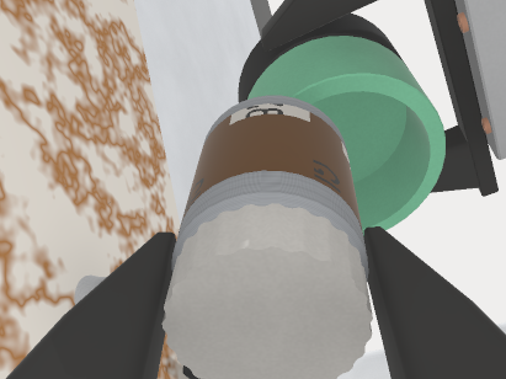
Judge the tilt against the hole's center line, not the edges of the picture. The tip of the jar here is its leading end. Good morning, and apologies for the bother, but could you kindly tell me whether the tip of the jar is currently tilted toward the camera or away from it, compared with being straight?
Away
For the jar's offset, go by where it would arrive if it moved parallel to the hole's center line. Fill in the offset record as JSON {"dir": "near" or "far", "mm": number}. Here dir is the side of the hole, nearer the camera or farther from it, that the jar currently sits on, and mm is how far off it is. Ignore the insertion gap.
{"dir": "near", "mm": 12.7}
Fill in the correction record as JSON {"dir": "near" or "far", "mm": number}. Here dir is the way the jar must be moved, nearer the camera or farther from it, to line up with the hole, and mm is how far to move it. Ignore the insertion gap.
{"dir": "far", "mm": 12.7}
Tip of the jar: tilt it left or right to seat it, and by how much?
Left by 6°
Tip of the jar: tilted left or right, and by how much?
Right by 6°
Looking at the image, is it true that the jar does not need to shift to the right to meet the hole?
No
